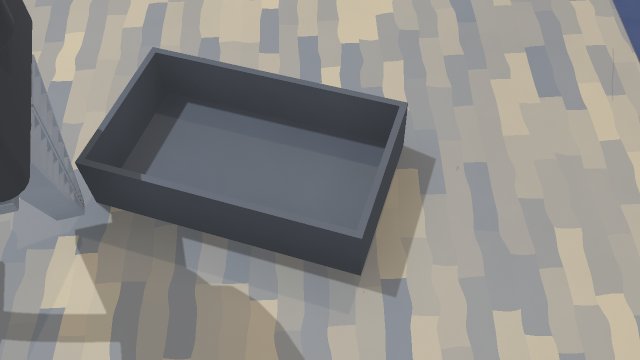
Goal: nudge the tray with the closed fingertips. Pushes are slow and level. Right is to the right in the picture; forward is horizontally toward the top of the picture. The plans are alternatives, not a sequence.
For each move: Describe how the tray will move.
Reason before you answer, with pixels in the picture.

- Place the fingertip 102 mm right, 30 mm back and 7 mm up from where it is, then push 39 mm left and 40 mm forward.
Center of mass: (250, 159)
Path: (243, 247) to (179, 187)
Looking along the push, its line passes 46 mm left of the center of mass.
Pushing on the left turns it clockwise.
Answer: It slides, and turns clockwise by about 15° (seen from above).

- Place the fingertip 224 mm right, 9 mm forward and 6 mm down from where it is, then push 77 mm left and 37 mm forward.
Center of mass: (250, 159)
Path: (462, 196) to (327, 148)
Looking along the push, its line passes 29 mm right of the center of mass.
Pushing on the right turns it counterclockwise.
Answer: It slides, and turns counterclockwise by about 15° (seen from above).

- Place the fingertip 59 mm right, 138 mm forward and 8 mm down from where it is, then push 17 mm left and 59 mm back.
Center of mass: (250, 159)
Path: (201, 49) to (166, 113)
Looking along the push, its line passes 67 mm right of the center of mass.
Pushing on the right turns it counterclockwise.
Answer: It slides, and turns counterclockwise by about 20° (seen from above).
